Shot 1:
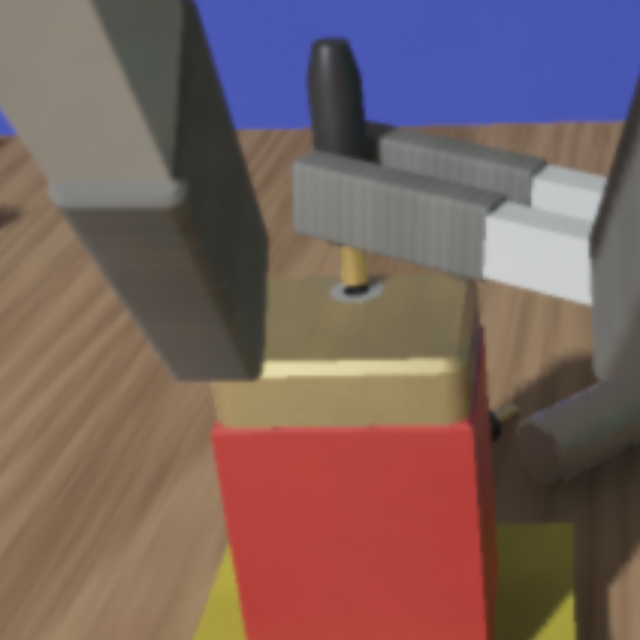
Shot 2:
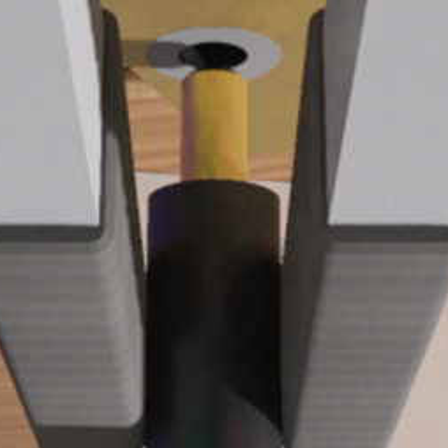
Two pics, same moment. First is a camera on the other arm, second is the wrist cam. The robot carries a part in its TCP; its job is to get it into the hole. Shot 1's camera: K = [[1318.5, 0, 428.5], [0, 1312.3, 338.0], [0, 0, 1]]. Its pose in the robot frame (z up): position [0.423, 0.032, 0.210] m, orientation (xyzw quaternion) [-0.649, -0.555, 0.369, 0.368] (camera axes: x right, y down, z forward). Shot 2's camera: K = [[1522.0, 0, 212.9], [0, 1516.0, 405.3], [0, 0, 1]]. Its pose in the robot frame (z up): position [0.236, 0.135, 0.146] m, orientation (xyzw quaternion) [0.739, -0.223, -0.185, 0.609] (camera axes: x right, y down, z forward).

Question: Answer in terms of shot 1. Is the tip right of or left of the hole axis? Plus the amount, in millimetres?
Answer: 0.1 mm left
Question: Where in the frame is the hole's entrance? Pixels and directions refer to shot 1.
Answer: [356, 290]
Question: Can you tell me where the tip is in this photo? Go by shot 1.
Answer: [355, 283]
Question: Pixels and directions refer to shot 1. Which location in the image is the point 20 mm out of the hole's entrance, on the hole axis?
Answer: [347, 202]
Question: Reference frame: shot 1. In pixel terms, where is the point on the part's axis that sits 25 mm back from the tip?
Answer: [343, 171]
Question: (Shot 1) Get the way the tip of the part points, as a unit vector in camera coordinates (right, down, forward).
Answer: [0.07, 0.89, 0.46]
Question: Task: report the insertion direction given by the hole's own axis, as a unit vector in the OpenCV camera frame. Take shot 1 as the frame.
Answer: [0.07, 0.89, 0.46]
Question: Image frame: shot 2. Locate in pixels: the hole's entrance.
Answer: [213, 55]
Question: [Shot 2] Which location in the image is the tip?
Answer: [213, 74]
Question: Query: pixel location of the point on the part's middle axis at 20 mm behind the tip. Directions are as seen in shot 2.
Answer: [213, 307]
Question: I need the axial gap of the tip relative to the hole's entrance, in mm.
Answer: 1.7
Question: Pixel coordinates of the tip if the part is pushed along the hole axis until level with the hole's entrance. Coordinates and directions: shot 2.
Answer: [213, 56]
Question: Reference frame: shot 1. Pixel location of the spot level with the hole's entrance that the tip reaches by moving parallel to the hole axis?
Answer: [356, 290]
